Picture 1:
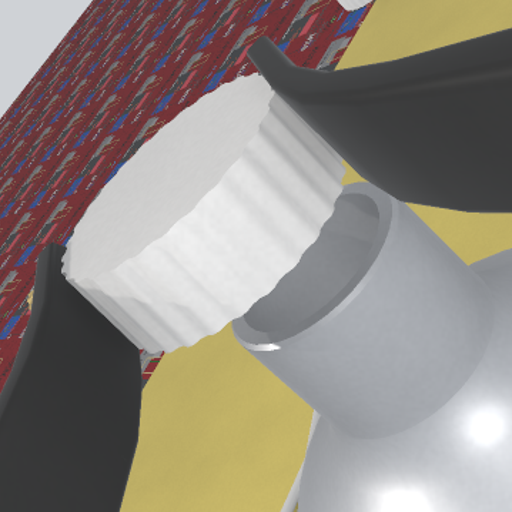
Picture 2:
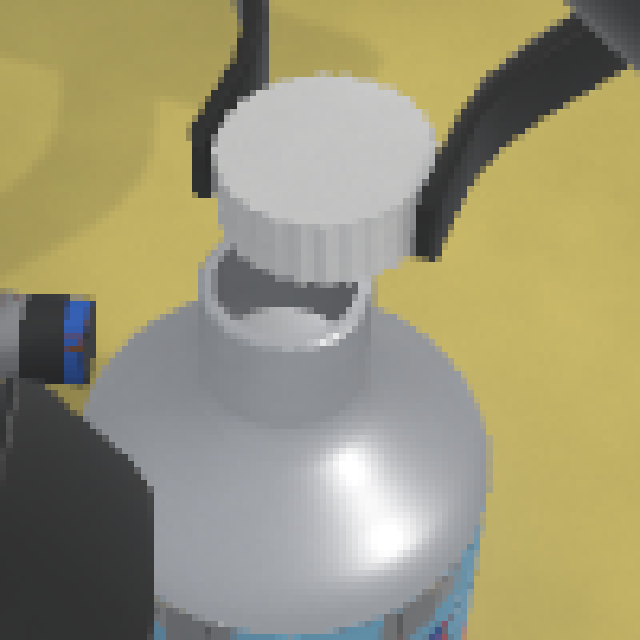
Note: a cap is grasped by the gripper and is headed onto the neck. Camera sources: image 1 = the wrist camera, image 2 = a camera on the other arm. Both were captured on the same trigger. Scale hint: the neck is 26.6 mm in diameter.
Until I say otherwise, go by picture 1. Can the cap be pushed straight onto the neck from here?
No. Swing the cap's tail end 3° toward the bottom of the picture, pivoting on its leading end. Move the cap 4.7 mm toward the top of the picture and 6.0 mm away from the viewer. Then push it straight on.
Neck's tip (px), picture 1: (307, 260)
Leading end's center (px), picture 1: (232, 244)
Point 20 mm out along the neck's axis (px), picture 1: (195, 155)
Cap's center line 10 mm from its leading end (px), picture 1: (174, 184)
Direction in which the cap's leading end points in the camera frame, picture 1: [0.69, 0.69, 0.21]
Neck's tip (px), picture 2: (285, 281)
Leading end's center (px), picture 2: (325, 205)
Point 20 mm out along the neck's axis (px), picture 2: (287, 184)
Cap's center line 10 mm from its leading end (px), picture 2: (324, 155)
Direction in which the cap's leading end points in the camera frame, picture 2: [0.09, 0.73, 0.68]
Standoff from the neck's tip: 11.4 mm
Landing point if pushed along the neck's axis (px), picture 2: (323, 258)
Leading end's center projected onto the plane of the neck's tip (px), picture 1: (298, 304)
